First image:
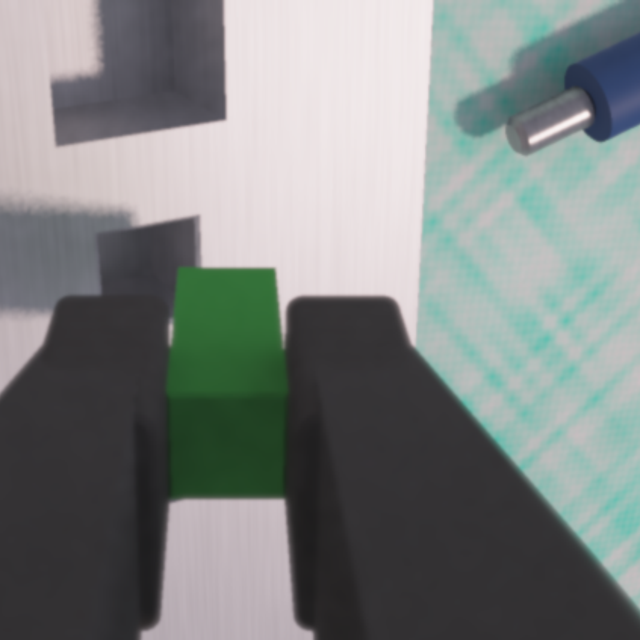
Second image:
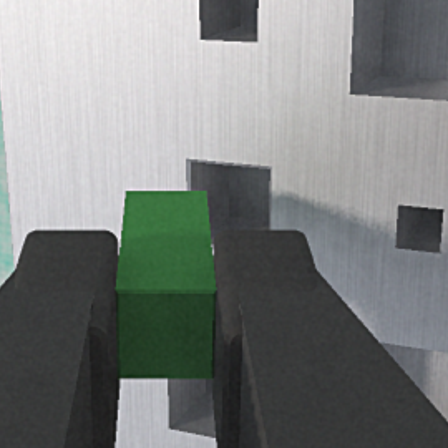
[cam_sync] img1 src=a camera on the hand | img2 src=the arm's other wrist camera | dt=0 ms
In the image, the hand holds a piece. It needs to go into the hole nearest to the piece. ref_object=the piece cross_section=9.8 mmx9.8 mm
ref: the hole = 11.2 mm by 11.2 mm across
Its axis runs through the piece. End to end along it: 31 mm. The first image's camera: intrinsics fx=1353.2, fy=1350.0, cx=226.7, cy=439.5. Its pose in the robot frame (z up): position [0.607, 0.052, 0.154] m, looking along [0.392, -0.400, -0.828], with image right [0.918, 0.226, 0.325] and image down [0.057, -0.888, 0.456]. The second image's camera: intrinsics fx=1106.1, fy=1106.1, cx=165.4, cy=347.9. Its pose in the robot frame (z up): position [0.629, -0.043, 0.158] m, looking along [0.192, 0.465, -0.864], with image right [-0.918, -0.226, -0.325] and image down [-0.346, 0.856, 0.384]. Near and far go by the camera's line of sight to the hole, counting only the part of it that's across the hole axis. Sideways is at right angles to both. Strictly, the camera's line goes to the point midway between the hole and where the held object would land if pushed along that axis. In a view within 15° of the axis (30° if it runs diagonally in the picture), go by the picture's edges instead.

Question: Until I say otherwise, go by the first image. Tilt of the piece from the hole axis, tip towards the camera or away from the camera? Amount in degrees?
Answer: 20° away
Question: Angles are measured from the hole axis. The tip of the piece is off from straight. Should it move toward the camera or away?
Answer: toward
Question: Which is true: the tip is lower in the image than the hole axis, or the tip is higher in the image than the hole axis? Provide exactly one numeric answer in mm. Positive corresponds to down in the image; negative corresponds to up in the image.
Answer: -2
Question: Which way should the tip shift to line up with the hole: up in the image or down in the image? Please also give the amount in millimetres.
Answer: 2 mm down
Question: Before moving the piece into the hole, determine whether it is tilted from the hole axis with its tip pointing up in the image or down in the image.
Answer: Up
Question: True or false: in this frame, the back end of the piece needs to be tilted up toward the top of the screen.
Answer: True
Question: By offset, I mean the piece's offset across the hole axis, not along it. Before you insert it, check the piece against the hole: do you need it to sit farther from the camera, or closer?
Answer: Closer
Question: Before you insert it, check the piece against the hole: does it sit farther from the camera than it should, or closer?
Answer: Farther
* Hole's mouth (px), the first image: [151, 276]
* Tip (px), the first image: [227, 312]
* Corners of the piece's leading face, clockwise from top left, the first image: [178, 266], [276, 266], [274, 356], [179, 356]
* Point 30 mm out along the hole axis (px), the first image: [279, 388]
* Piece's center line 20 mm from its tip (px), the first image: [227, 392]
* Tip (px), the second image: [165, 227]
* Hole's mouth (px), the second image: [228, 207]
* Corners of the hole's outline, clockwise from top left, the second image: [189, 162], [268, 169], [267, 253], [190, 243]
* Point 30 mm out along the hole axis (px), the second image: [122, 280]
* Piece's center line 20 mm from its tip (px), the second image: [165, 291]
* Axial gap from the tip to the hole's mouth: 12 mm
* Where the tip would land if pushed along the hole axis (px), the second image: [204, 202]
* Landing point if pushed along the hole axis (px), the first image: [180, 273]
